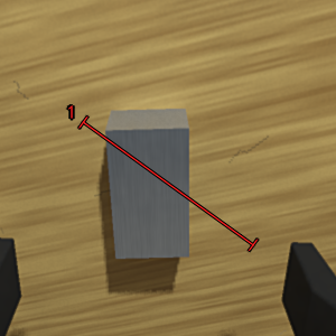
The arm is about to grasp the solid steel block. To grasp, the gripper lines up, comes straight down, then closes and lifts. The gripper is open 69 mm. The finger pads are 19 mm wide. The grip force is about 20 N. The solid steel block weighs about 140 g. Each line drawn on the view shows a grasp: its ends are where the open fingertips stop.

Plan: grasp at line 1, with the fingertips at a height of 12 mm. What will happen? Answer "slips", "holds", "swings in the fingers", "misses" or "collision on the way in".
holds
